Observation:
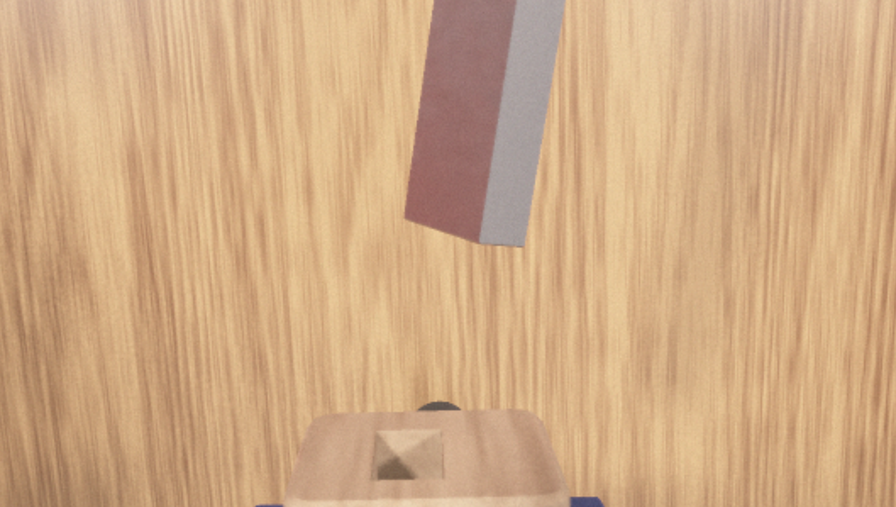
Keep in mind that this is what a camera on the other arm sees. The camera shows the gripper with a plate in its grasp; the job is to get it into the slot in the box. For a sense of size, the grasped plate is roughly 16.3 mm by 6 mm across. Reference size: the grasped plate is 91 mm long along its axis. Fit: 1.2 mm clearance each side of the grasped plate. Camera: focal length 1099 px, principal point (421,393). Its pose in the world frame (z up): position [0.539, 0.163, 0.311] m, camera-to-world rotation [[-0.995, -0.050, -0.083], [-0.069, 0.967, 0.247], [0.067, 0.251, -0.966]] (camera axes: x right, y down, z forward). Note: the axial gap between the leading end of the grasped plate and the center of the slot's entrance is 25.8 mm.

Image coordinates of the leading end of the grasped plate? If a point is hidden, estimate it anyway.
(461,233)

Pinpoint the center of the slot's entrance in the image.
(408,453)

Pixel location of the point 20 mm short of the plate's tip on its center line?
(489,49)

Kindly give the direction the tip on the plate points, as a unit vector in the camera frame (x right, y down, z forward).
[-0.14, 0.96, 0.25]

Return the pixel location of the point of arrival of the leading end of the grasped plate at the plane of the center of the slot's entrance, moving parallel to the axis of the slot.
(464,451)

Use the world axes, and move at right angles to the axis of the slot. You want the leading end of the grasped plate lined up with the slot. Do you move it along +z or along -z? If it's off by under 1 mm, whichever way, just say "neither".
neither

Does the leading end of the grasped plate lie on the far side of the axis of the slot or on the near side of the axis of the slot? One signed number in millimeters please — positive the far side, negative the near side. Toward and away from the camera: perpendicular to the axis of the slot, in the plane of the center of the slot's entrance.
0.1

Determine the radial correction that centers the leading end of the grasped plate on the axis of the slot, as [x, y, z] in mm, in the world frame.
[6.7, 0.6, -0.4]

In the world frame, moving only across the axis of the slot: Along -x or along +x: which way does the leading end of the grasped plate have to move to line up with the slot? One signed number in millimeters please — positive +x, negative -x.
6.7

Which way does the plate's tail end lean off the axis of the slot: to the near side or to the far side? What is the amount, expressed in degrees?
Far side, 0.5°

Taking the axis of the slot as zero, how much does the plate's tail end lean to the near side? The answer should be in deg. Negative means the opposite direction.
-0.5

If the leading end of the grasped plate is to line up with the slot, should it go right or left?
Left

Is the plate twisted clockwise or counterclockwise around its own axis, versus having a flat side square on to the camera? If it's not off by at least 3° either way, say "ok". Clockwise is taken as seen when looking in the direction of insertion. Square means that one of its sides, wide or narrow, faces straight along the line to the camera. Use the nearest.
Counterclockwise

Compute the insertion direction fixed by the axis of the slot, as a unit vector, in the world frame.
[-0.09, 1.00, -0.01]

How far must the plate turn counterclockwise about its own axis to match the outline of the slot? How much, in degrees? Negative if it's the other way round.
-30.1

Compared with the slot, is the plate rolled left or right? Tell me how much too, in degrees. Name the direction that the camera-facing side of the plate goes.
Right, 30.1°
